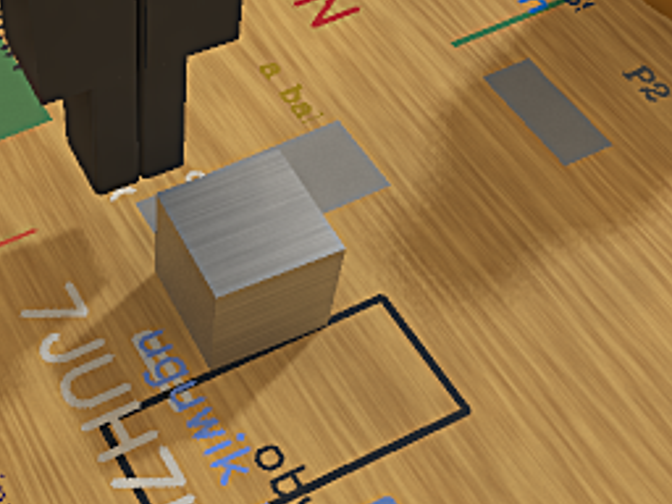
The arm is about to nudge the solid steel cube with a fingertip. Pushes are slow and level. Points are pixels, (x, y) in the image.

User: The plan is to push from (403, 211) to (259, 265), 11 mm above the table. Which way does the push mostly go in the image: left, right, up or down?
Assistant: left

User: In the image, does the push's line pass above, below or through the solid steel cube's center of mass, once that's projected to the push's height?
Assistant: Through it

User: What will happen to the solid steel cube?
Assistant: It slides along with almost no turn.
